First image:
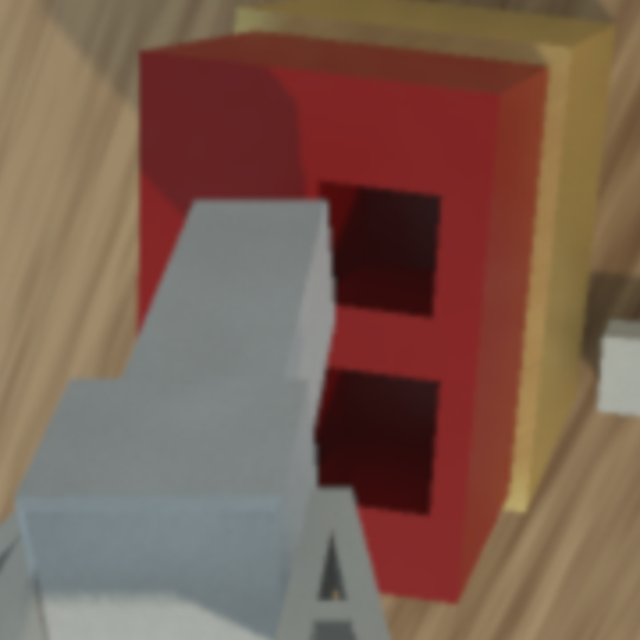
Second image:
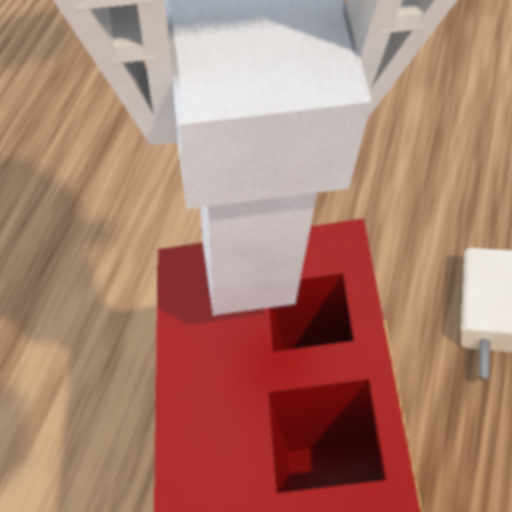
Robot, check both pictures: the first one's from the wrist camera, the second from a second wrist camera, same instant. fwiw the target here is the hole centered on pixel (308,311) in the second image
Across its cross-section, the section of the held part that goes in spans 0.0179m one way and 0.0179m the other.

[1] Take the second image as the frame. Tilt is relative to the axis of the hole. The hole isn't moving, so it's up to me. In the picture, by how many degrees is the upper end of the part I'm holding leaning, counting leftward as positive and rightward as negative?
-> -8°
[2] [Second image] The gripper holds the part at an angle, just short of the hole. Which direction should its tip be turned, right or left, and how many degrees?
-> Right, 8 degrees
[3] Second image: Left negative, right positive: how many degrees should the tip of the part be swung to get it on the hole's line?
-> 8°
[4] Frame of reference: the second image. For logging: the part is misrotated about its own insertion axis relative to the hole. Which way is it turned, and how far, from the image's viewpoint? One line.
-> counterclockwise 4 degrees
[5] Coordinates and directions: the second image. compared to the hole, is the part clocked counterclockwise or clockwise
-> counterclockwise
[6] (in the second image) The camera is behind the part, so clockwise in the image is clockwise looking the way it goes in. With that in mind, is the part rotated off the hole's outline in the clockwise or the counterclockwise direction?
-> It's rotated off in the counterclockwise direction.
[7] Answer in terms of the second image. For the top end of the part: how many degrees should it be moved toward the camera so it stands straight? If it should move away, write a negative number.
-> -14°
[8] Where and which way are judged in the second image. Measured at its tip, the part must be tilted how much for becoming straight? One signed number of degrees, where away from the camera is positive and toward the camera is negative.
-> -14°
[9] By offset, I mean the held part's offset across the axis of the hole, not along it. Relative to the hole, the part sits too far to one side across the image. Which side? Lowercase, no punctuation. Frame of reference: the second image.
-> left
